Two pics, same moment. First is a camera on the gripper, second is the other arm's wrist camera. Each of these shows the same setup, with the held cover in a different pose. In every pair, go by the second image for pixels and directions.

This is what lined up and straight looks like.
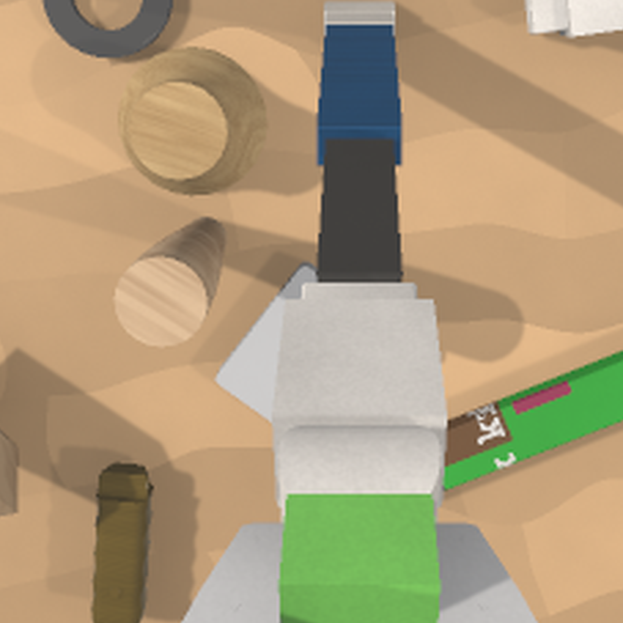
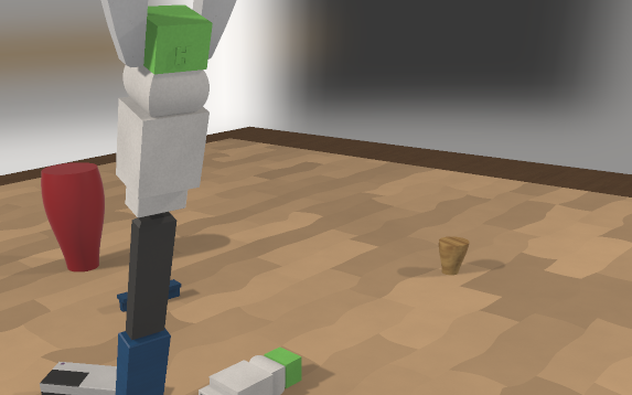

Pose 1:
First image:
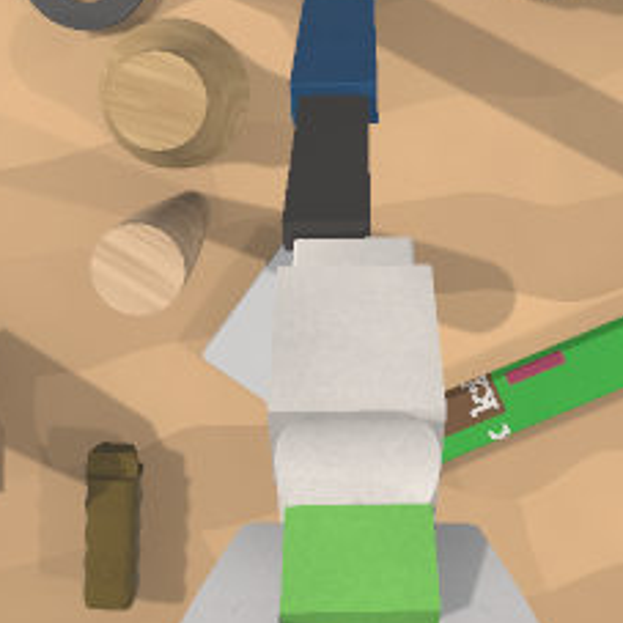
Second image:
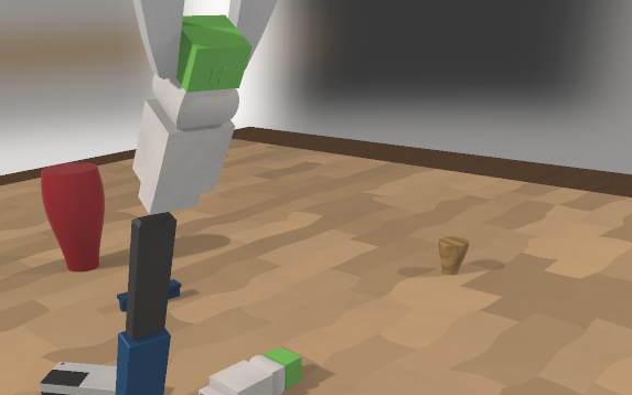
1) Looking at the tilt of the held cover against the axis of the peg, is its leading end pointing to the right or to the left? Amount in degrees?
7° left
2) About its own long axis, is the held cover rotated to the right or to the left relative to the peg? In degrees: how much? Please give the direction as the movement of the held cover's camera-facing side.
1° left
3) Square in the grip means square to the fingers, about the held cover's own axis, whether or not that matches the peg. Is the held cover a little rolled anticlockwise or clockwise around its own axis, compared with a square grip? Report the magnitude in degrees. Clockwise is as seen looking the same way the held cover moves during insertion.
0°
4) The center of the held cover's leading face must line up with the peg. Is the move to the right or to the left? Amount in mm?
4.4 mm left
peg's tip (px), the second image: (154, 216)
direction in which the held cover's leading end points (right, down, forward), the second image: [-0.24, 0.59, 0.77]

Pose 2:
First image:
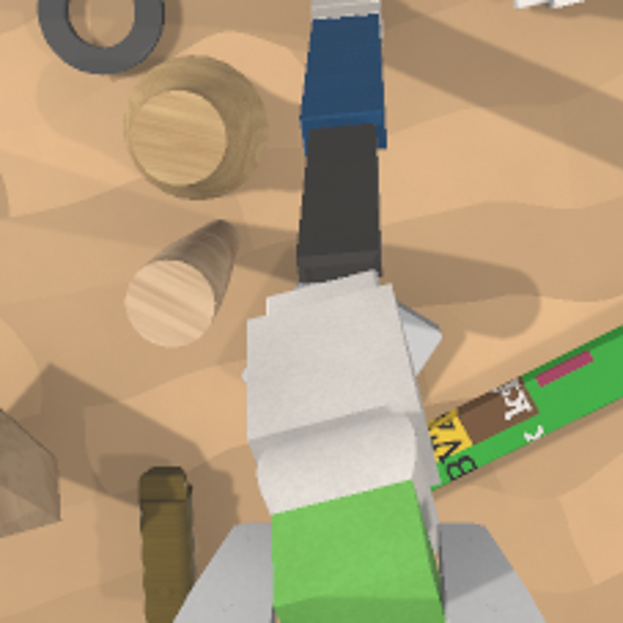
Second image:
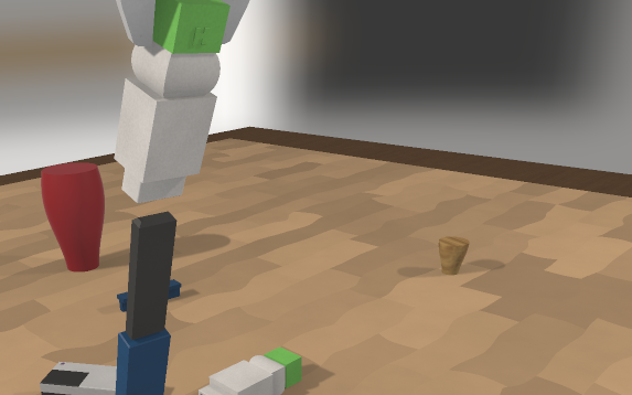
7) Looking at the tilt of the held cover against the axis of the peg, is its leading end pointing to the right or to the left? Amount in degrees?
5° left
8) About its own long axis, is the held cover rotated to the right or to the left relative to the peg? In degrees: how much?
7° right
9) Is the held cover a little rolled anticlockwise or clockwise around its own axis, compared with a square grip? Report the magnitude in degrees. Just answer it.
13° anticlockwise
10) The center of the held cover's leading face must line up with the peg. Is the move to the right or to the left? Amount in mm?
1.7 mm right
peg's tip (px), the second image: (154, 216)
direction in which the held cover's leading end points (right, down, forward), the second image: [-0.22, 0.75, 0.63]

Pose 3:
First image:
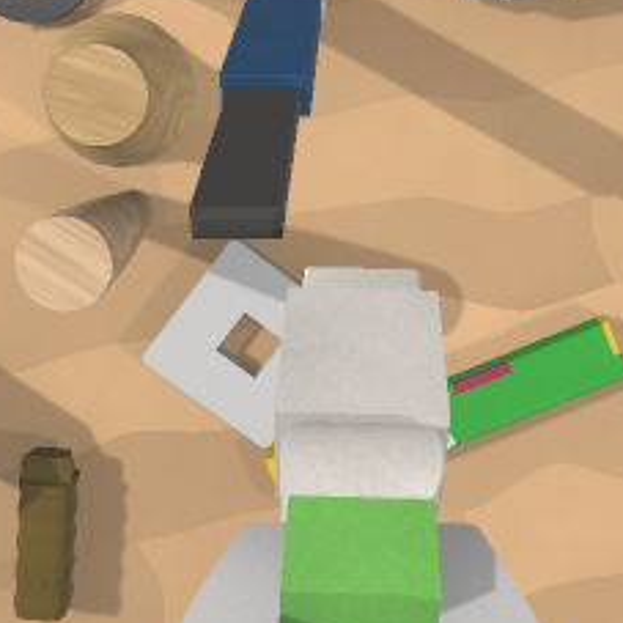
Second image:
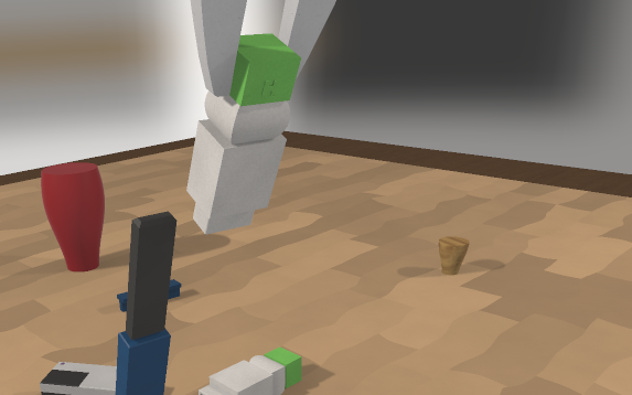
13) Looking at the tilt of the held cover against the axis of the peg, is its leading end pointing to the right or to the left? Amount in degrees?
2° left
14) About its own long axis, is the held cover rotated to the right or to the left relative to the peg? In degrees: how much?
2° left
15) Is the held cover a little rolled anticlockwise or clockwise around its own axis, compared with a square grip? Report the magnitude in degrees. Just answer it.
2° clockwise
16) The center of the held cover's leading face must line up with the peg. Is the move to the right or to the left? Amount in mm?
25.3 mm left
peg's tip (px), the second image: (154, 216)
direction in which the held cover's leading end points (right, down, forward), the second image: [-0.17, 0.67, 0.72]

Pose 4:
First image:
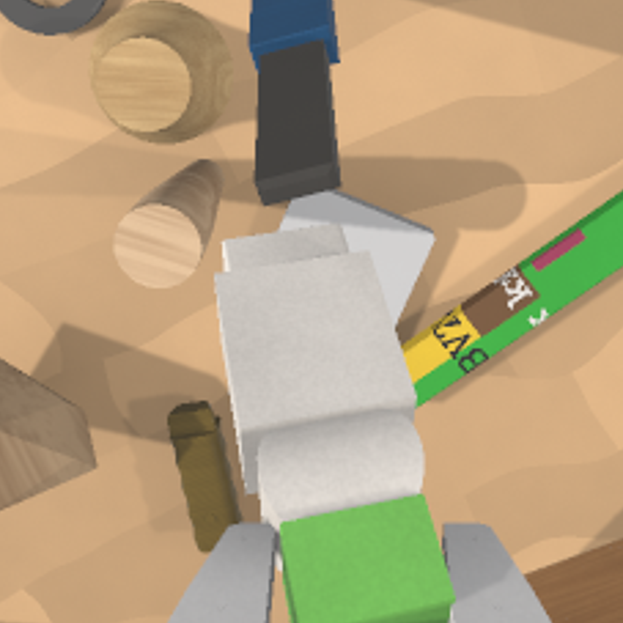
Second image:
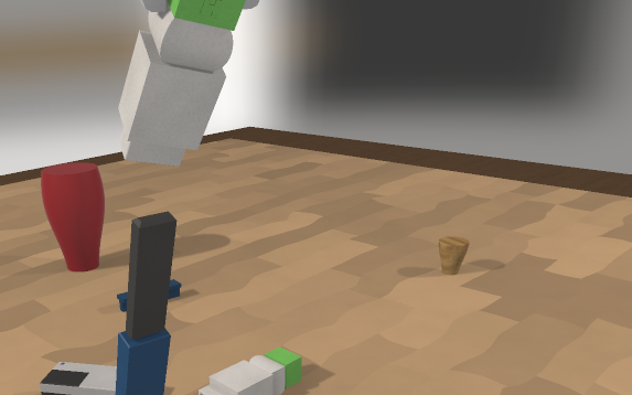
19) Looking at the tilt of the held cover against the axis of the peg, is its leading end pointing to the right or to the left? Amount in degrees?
12° left
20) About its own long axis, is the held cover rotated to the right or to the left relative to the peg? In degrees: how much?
14° left
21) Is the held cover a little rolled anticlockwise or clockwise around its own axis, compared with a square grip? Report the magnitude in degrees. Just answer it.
2° clockwise
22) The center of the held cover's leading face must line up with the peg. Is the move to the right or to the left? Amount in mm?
3.6 mm right
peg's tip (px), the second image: (154, 216)
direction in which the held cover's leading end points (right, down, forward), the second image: [-0.34, 0.60, 0.72]
